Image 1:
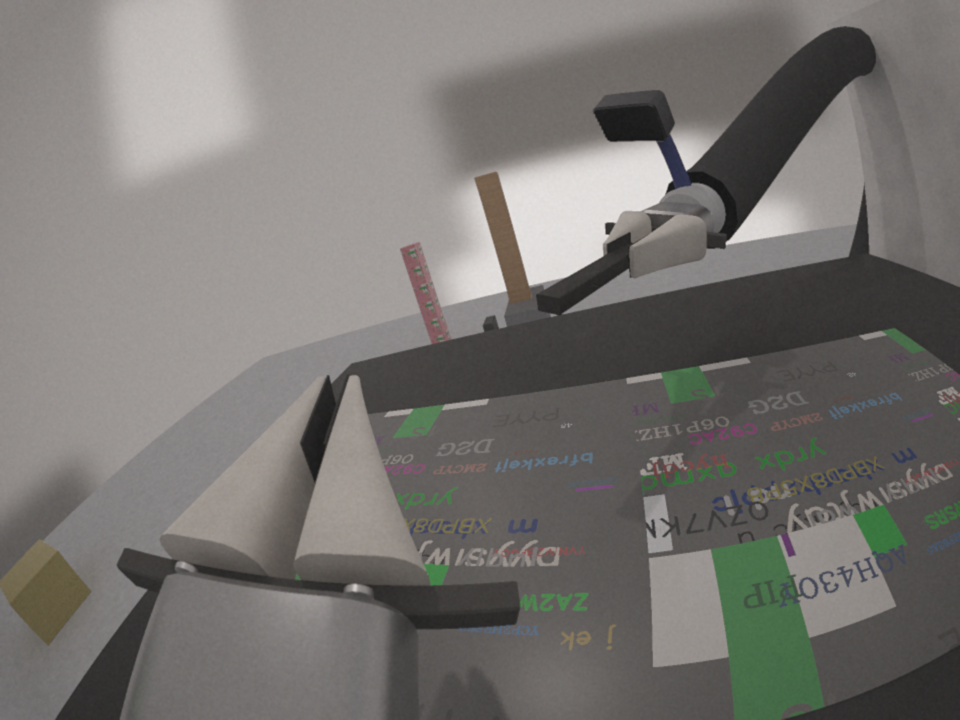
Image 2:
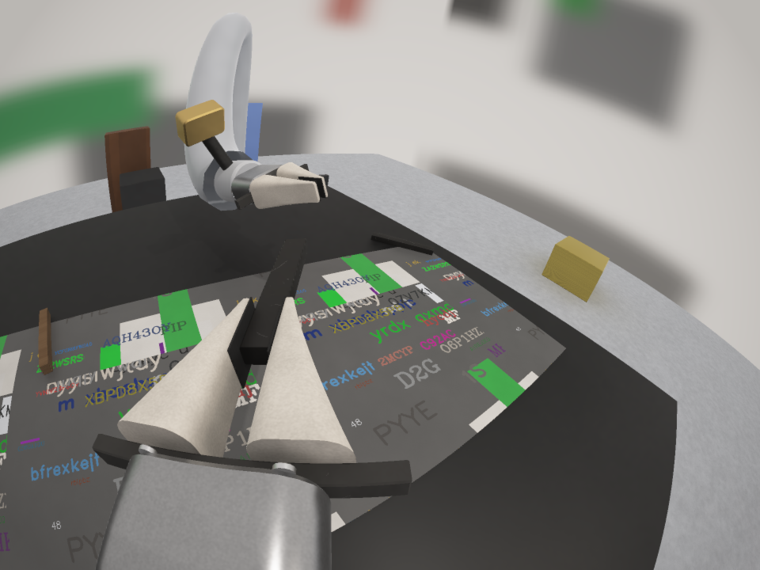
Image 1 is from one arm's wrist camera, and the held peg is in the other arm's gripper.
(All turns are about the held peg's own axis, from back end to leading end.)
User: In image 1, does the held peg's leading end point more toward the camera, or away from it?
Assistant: Toward
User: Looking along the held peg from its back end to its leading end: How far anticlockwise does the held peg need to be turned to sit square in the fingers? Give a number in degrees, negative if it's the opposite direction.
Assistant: 0
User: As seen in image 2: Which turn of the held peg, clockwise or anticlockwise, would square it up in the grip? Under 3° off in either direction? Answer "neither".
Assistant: neither
